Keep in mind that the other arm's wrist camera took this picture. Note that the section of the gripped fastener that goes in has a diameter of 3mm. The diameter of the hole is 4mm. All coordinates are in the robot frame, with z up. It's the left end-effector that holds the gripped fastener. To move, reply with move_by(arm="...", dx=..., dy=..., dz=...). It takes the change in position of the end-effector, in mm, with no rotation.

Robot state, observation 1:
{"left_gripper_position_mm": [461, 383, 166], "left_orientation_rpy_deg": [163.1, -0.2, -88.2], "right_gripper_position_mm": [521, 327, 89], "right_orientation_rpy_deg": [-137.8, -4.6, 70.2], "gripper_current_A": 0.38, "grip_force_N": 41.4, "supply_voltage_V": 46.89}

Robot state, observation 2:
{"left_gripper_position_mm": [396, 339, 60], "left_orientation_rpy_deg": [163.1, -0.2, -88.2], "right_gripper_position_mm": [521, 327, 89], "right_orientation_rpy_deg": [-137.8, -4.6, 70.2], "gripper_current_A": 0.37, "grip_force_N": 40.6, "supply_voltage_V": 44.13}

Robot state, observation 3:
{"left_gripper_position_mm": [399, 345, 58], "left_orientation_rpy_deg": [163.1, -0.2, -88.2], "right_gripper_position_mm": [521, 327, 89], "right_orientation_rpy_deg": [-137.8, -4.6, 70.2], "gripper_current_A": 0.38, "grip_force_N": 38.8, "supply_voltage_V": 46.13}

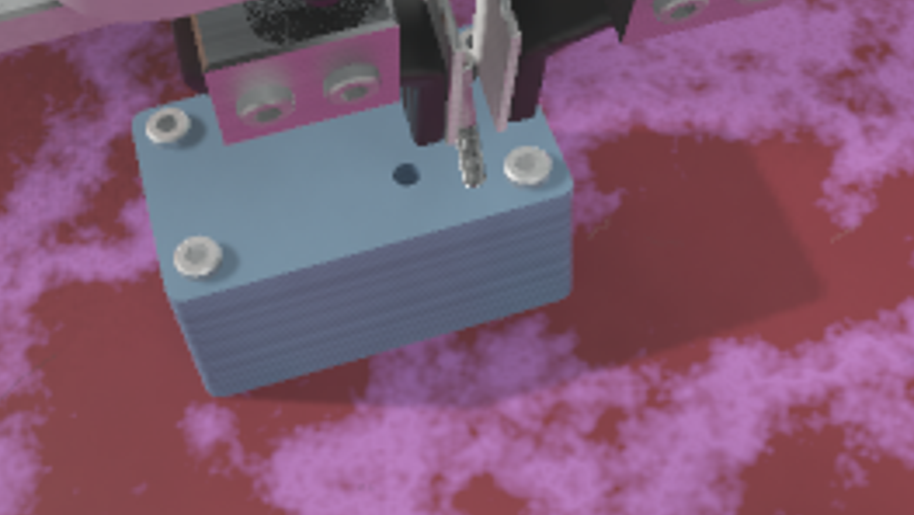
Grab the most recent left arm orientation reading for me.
[163.1, -0.2, -88.2]

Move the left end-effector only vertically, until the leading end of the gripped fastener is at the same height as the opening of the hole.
move_by(arm="left", dx=0, dy=0, dz=-17)

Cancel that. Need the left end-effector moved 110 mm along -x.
move_by(arm="left", dx=-110, dy=0, dz=0)
